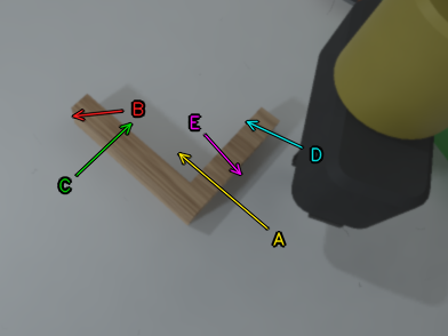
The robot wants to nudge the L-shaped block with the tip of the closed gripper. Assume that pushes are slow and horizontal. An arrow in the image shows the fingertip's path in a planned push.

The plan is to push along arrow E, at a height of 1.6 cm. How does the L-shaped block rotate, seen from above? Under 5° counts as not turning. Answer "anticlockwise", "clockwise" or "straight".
clockwise
